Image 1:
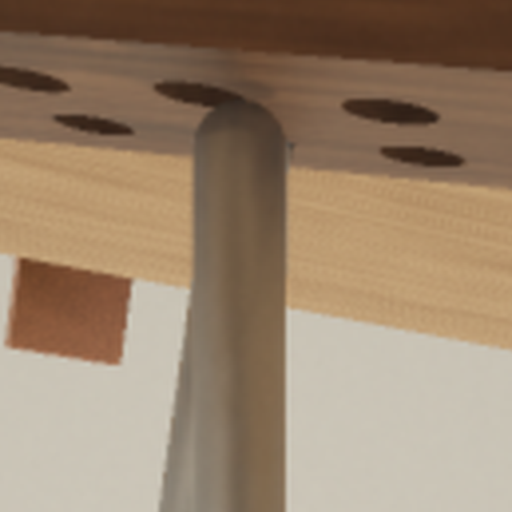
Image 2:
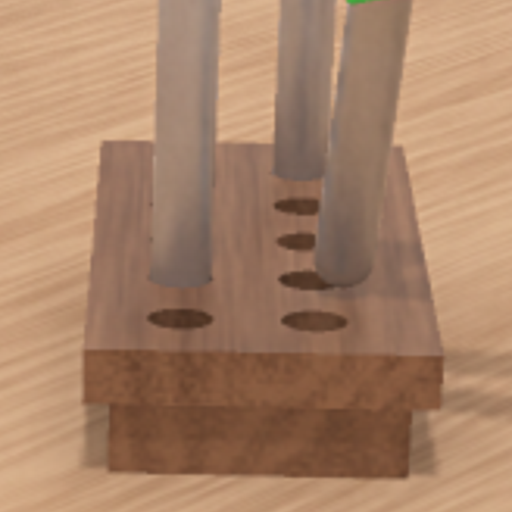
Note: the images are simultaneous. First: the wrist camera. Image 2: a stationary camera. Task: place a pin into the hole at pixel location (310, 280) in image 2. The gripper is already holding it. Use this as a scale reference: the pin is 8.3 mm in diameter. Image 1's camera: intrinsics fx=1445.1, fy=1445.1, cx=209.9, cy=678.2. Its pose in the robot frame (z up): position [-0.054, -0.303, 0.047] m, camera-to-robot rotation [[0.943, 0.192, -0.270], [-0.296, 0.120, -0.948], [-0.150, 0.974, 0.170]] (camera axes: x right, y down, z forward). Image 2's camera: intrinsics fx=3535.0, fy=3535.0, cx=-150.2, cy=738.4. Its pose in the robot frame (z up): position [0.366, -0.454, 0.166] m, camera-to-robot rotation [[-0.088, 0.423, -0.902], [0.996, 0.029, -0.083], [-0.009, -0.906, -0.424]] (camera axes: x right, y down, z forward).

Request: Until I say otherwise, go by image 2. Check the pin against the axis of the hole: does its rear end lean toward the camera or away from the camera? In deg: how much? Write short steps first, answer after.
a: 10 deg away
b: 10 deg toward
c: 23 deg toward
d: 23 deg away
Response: If it were straight, the pin would be seen about 72° from end-on
It's seen about 62° from end-on
Its rear end leans 72 - 62 = 10° toward the camera, so its tip points away from the camera
=> b

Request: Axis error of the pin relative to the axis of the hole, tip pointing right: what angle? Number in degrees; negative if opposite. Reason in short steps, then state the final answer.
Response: Tip at (340, 283)
30 mm back along its center line: (369, 79)
If it were straight, that would be at (352, 64)
The difference has a component of 17.8 px right
At about 7.73 px/mm, that's 17.8 / 7.73 = 2.3 mm
Its rear end leans asin(2.3 / 30) = 4° that way, so its tip points left
=> -4

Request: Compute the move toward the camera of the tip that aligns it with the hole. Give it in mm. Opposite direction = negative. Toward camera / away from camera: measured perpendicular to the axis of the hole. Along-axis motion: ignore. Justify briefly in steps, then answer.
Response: Image 2: tip at (340, 283), hole at (310, 280)
Image 1: tip at (239, 102), hole at (200, 95)
Let g be the gap along the axis, d the offset away from image 2's camera, and s the offset to the right in image 2
s ≈ 4.1 mm
In image 2 it looks -0.3 mm out along the axis: 0.95 g + 0.3 d = -0.3
In image 1 it looks 3.5 mm across the axis (right is positive): -0.96 d - 0.29 s = 3.5
Solving: g = 1.2 mm, d = -4.9 mm
=> -4.9

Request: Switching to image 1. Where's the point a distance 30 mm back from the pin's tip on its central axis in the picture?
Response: (239, 448)

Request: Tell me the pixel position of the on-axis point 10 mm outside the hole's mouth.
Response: (184, 208)

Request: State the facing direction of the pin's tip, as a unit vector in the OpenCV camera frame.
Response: [0.00, -1.00, -0.05]

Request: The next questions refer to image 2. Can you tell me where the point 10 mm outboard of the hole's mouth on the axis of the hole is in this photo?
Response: (314, 209)

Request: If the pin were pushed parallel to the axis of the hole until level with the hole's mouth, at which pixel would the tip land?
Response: (340, 292)

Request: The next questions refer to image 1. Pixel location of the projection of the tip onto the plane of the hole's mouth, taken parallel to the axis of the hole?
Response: (241, 88)

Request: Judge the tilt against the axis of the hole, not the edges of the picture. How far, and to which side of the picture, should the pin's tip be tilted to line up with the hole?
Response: 8° to the right
